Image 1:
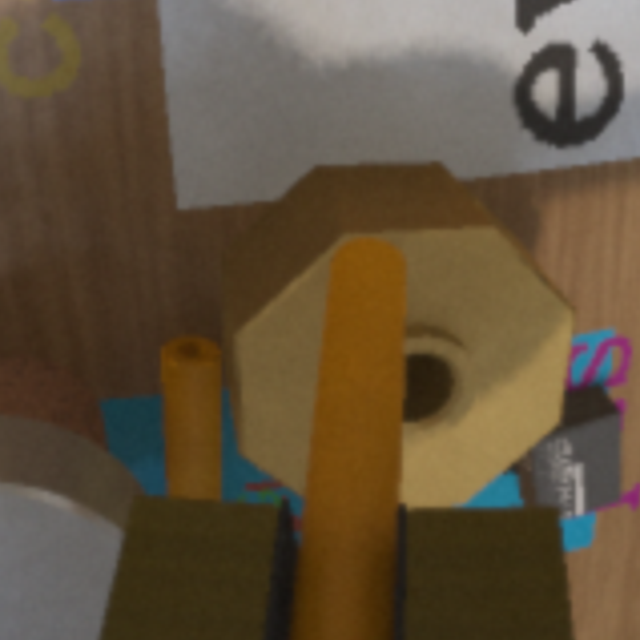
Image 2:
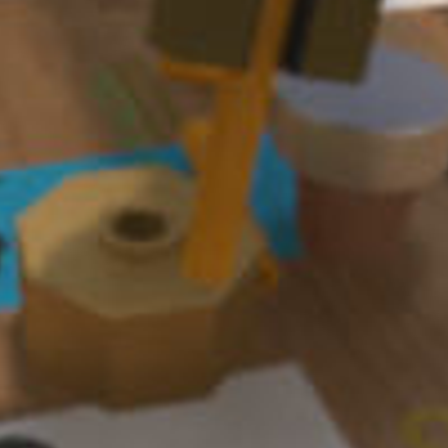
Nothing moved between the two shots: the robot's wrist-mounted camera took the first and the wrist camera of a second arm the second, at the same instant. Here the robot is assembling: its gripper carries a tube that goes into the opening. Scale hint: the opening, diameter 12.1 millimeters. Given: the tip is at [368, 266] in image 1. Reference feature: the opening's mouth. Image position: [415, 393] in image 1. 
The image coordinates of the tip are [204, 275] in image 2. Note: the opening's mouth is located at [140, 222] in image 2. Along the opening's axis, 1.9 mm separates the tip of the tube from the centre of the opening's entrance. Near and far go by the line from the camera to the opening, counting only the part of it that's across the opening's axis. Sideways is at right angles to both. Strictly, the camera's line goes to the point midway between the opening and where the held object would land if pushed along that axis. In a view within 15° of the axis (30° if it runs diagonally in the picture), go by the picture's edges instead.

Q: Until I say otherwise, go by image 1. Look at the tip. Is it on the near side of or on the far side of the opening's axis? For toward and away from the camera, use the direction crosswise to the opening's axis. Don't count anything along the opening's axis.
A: Near side
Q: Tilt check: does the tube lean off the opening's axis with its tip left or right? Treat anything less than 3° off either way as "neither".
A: Right
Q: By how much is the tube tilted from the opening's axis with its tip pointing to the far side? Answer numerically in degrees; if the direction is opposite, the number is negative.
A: -9
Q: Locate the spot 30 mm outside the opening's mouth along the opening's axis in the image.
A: [480, 529]
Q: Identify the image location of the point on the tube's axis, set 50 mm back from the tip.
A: [345, 614]
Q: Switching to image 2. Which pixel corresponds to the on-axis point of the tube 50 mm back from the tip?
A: [258, 26]
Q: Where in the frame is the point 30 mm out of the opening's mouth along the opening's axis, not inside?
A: [142, 100]
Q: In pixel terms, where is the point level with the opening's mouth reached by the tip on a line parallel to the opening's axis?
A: [204, 282]
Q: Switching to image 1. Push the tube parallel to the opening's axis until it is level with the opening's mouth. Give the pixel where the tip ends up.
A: [365, 259]
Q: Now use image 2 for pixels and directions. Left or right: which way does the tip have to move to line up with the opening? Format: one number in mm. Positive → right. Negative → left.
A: -14
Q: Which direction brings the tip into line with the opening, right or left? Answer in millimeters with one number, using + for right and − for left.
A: -14
